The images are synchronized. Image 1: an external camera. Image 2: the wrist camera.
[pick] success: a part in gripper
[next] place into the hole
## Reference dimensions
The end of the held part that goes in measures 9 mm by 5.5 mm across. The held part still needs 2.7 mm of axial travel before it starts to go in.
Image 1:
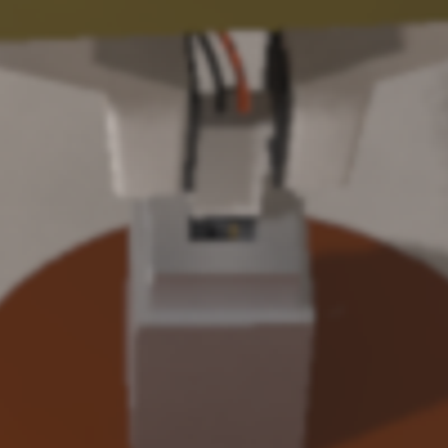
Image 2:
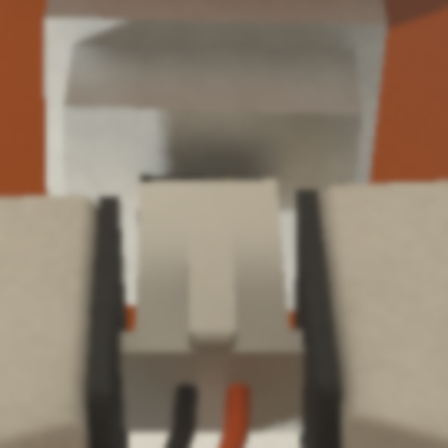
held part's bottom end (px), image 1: [223, 200]
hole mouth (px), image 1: [223, 222]
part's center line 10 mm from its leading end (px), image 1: [227, 154]
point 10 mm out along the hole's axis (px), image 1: [225, 178]
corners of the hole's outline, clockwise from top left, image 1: [187, 204], [257, 204], [259, 240], [188, 241]
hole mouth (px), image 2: [206, 212]
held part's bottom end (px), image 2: [207, 213]
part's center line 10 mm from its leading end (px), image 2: [209, 298]
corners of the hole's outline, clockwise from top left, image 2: [139, 174], [278, 178], [272, 250], [137, 245]
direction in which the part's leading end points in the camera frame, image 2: [0.08, -0.59, 0.81]
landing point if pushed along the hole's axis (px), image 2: [208, 191]
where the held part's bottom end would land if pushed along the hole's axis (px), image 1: [222, 211]
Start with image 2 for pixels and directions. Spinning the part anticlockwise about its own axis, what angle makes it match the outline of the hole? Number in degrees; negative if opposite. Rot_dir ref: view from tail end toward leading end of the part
-2
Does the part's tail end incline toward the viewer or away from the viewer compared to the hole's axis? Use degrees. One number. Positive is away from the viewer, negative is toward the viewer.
-1
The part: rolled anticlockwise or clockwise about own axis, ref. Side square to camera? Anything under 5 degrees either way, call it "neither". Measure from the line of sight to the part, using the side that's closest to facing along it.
neither
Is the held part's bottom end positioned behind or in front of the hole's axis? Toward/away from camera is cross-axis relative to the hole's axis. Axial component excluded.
in front
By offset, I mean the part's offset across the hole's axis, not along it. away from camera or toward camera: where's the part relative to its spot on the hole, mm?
toward camera, 1.7 mm
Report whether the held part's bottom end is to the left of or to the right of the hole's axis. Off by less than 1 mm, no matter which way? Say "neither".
neither
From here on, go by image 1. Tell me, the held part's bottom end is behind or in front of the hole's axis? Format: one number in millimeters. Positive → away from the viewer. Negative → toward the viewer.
1.7
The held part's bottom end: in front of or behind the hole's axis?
behind
